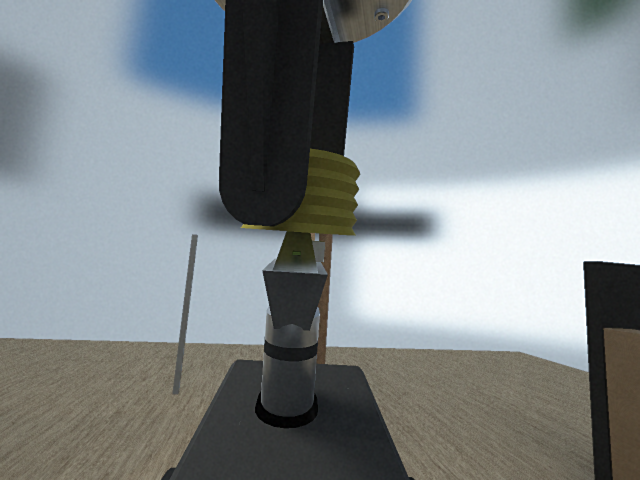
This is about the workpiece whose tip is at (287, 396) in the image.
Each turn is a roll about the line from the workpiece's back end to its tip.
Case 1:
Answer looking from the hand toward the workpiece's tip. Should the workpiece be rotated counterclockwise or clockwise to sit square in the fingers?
clockwise

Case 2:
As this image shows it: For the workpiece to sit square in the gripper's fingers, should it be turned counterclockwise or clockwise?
clockwise

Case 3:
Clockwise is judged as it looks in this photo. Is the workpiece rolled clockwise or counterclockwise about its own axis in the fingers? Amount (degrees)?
17° counterclockwise
